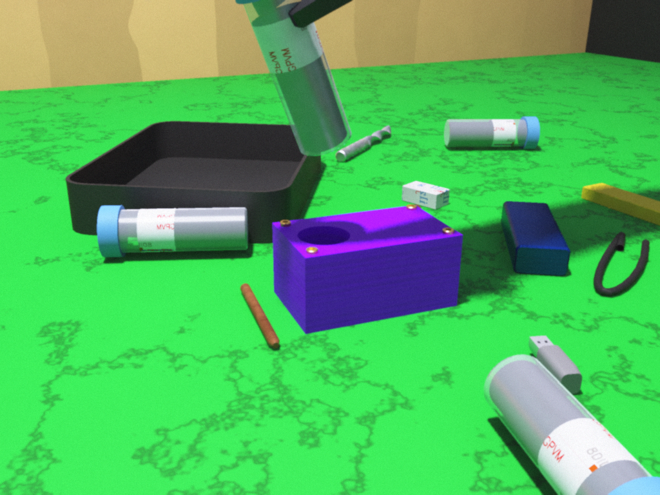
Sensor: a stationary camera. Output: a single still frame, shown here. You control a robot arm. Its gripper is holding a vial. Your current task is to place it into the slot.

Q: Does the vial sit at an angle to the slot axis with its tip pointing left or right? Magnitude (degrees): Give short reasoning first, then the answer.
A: Tip at (326, 143)
50 mm back along its center line: (291, 46)
If it were straight, that would be at (327, 36)
The difference has a component of 35.8 px left
At about 2.2 px/mm, that's 35.8 / 2.2 = 16.3 mm
Its top leans asin(16.3 / 50) = 19° that way, so its tip points right
So: Right, 19°
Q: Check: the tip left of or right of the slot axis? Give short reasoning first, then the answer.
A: Tip at (326, 143), slot at (323, 235)
Gap along the axis ≈ 47.8 mm
Pushed straight in, it lands at (325, 234)
Its miss has a component of 1.8 px right
Scale that way ≈ 1.95 px/mm
Offset = 1.8 / 1.95 = 0.9 mm
So: Right
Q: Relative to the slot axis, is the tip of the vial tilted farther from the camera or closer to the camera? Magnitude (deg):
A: Farther, 11°
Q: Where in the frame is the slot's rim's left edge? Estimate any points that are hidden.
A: (297, 235)
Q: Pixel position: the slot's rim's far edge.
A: (323, 226)
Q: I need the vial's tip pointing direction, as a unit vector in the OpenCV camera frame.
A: [0.32, 0.79, 0.52]
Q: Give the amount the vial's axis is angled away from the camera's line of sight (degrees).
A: 67°
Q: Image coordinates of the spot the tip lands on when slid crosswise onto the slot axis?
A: (324, 143)
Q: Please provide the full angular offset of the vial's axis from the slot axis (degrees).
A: 22°
